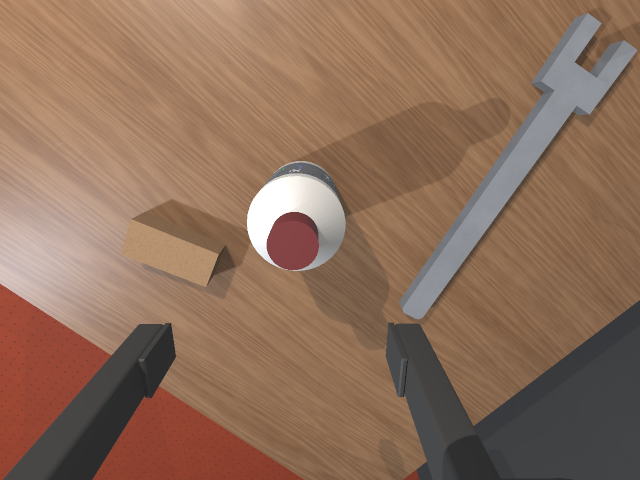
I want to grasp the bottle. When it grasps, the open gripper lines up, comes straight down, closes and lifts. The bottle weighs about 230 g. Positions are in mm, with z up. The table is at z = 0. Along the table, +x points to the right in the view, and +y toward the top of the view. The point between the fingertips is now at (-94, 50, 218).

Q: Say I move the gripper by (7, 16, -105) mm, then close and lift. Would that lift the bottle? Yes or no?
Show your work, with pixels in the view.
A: Open fingertips: (253, 208) and (365, 209)
Their height above the table: 113 mm
Way in: clear.
The fingers overlap it by 19 mm from their tips.
They meet a corner or a slope.
That's too steep for friction to hold.
Answer: No

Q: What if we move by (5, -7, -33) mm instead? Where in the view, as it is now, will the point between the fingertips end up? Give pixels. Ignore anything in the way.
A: (302, 306)

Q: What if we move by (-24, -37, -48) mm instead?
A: (242, 348)

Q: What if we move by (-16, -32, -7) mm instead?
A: (239, 406)

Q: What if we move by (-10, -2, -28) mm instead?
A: (262, 301)

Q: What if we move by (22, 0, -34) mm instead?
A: (343, 288)

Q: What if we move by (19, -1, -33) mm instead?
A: (336, 292)

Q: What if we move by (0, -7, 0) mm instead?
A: (281, 357)

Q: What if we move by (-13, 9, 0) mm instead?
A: (235, 312)
